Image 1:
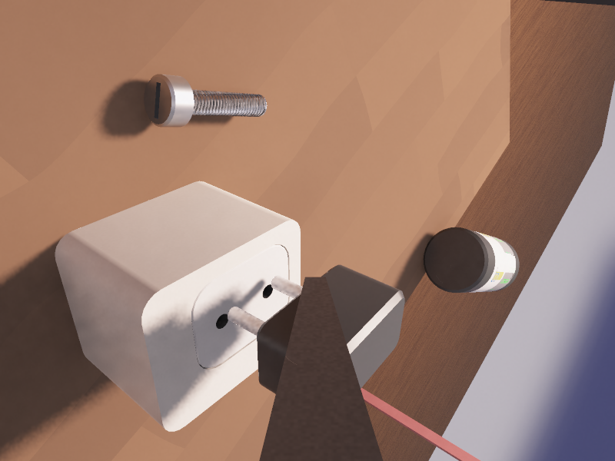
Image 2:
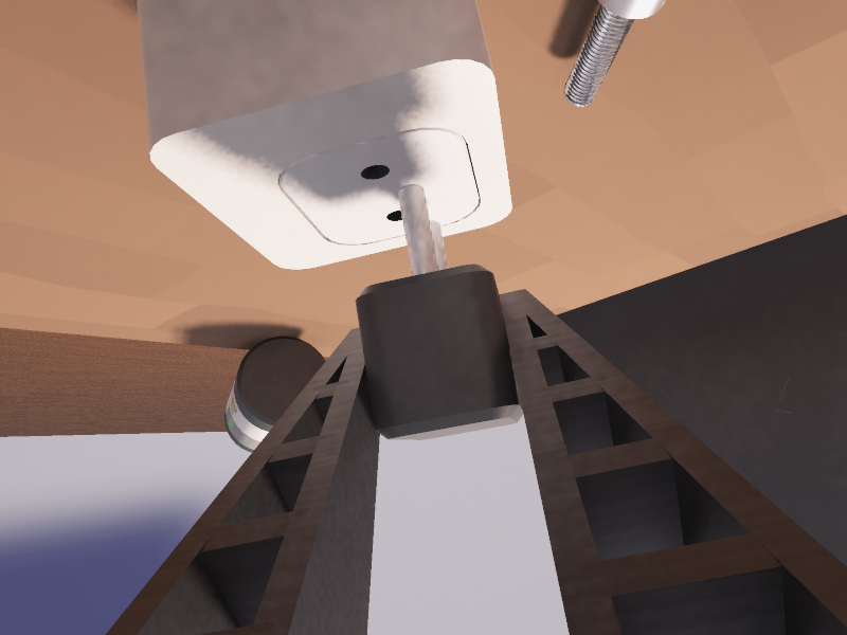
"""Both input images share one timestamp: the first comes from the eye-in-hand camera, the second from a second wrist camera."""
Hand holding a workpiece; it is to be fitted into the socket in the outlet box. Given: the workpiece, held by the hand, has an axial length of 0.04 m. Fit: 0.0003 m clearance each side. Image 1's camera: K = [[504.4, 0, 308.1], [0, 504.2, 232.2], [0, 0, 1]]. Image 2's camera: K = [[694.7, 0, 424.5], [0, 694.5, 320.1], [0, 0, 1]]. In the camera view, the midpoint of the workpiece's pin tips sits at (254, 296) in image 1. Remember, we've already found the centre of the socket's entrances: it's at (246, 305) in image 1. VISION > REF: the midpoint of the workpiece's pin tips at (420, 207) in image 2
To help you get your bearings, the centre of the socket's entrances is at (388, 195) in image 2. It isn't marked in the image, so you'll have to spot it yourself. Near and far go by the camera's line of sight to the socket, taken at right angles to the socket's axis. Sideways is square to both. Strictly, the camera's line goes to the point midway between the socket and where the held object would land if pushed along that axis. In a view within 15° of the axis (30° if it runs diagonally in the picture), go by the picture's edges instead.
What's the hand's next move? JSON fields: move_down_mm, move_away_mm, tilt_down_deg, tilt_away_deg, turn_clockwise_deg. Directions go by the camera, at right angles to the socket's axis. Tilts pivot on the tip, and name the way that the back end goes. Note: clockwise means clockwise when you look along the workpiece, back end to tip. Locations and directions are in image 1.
{"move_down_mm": 3.6, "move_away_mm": 3.8, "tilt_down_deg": 2, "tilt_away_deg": -3, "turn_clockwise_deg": 0}
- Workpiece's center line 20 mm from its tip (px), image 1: (308, 324)
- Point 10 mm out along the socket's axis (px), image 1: (269, 319)
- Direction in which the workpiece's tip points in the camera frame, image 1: [-0.80, -0.32, 0.50]
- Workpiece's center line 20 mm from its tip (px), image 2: (439, 315)
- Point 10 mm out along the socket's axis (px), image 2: (397, 246)
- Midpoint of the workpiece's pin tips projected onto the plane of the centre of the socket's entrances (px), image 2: (416, 189)
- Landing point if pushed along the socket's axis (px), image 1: (245, 291)

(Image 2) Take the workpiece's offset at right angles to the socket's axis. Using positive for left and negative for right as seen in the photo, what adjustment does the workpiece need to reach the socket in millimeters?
+5 mm

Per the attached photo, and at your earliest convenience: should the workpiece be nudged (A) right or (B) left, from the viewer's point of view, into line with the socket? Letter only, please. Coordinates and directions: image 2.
B
